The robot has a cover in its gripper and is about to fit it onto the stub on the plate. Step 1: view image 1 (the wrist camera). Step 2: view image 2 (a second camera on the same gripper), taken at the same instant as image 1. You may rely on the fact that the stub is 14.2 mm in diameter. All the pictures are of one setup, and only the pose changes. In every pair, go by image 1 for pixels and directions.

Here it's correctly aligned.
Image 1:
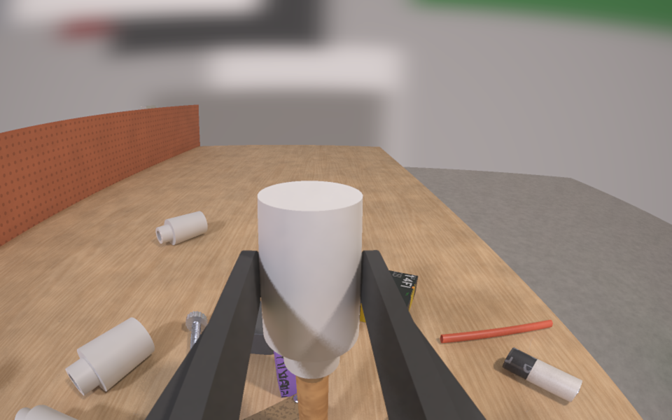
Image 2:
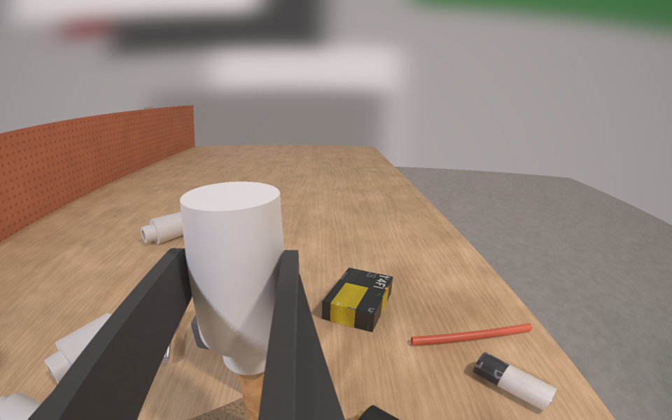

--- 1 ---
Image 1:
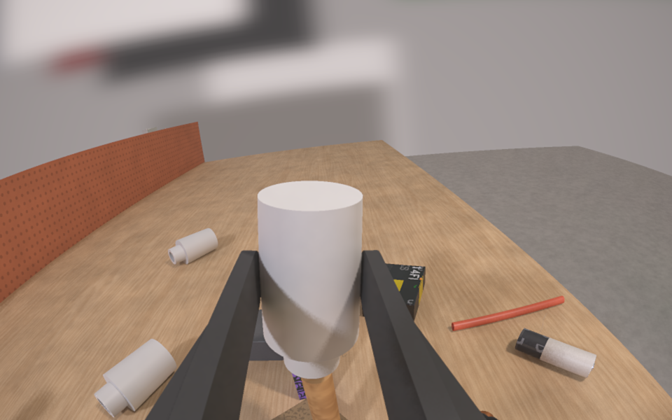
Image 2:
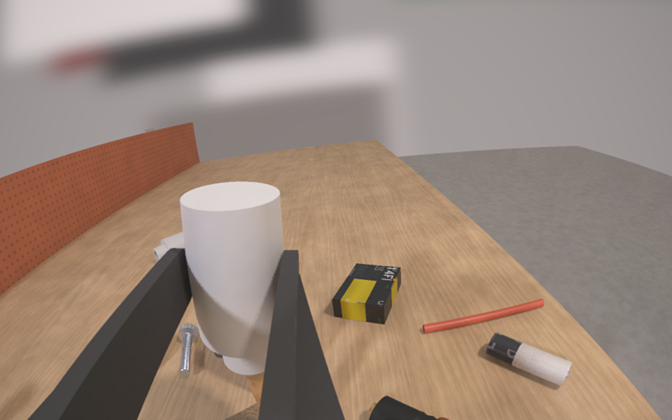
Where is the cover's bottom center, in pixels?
(311, 358)
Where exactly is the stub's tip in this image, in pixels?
(315, 372)
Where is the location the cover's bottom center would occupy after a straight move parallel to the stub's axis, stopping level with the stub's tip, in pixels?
(316, 380)

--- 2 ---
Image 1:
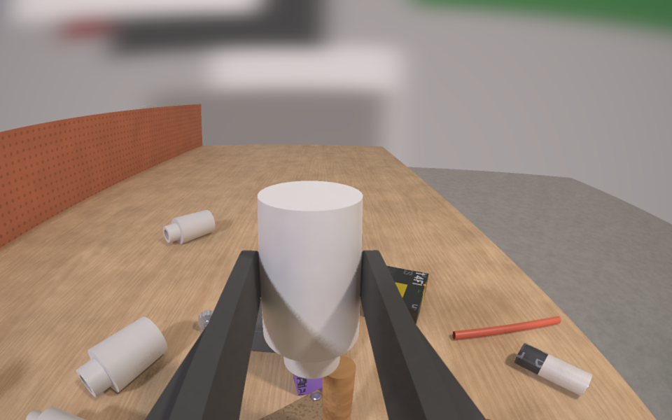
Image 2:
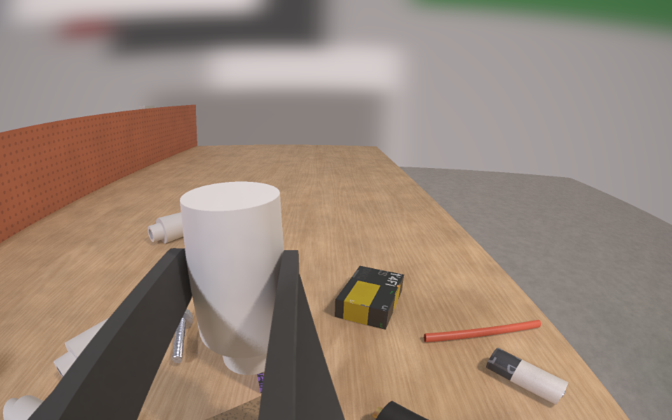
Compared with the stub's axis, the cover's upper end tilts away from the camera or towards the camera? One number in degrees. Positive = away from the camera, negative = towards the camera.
0
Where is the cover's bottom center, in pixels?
(311, 358)
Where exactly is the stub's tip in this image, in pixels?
(339, 366)
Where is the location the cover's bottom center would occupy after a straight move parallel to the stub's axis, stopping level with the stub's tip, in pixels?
(312, 368)
